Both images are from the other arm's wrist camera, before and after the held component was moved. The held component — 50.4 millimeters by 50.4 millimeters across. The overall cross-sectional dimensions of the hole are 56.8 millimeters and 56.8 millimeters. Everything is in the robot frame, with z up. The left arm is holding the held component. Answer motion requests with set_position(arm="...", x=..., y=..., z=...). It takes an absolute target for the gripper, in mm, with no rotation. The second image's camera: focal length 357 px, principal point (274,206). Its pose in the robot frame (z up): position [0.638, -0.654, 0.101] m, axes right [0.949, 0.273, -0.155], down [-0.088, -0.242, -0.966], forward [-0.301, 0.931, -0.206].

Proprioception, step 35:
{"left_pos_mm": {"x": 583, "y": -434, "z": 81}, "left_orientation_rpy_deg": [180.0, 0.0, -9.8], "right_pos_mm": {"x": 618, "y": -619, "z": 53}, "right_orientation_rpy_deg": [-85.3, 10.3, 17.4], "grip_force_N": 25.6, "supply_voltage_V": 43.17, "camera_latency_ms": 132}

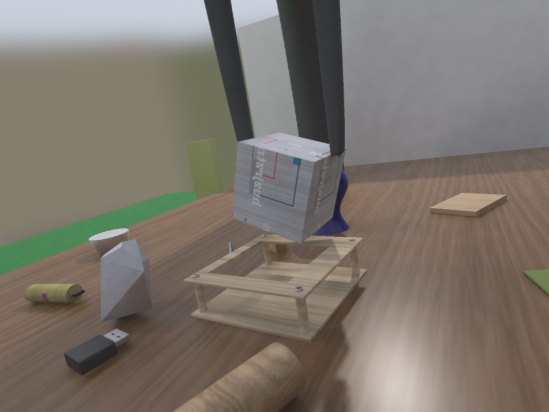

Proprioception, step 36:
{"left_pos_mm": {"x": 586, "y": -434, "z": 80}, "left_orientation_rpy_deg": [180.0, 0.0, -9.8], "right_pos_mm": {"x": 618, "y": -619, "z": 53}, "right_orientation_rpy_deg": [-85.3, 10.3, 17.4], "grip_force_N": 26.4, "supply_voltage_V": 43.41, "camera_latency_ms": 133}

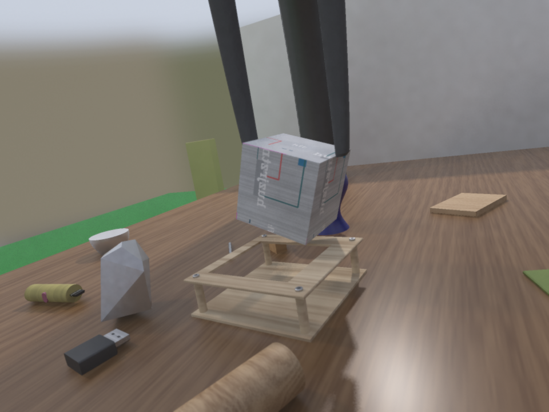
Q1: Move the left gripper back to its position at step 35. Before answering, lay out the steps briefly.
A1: Now at {"x": 586, "y": -434, "z": 80}
Move by {"x": -3, "y": 0, "z": 1}
x: 586 - 3 = 583
y: -434 + 0 = -434
z: 80 + 1 = 81
=> set_position(arm="left", x=583, y=-434, z=81)
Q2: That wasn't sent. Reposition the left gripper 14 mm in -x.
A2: set_position(arm="left", x=572, y=-434, z=80)
